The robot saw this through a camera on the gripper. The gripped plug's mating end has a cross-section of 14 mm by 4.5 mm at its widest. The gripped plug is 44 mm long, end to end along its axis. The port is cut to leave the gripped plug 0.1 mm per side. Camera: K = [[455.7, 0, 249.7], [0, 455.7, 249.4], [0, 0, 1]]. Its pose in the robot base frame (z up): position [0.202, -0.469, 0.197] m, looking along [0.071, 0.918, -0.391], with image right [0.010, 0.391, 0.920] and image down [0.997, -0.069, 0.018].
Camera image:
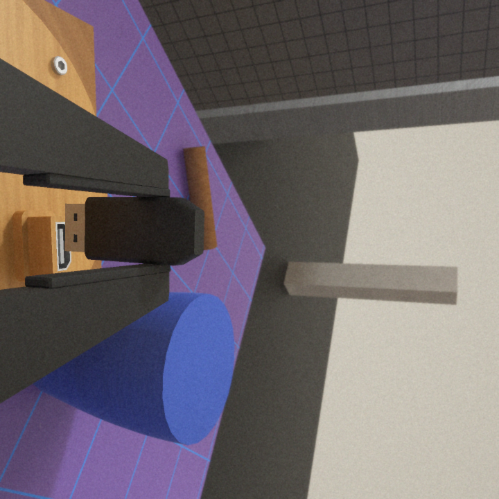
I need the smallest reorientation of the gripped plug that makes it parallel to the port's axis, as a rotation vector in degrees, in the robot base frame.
[0, -2, 0]
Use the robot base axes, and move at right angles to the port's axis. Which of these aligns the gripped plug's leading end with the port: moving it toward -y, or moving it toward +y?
+y
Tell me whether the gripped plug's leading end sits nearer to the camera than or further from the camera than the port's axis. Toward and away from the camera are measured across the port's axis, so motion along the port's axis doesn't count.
Nearer
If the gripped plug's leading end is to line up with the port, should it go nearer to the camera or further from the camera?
Further
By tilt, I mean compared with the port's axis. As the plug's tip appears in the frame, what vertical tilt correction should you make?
Tip tilted down
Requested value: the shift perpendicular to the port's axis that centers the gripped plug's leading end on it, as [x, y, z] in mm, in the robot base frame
[6.1, 5.5, 0.0]
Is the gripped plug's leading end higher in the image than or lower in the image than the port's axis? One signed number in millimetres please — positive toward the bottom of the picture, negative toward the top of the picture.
-5.8
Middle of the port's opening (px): [63, 246]
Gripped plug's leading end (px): [70, 227]
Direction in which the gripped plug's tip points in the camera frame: [-0.92, -0.05, 0.39]
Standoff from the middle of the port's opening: 8.4 mm
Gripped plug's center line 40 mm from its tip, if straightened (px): [185, 227]
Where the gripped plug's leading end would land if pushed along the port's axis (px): [49, 227]
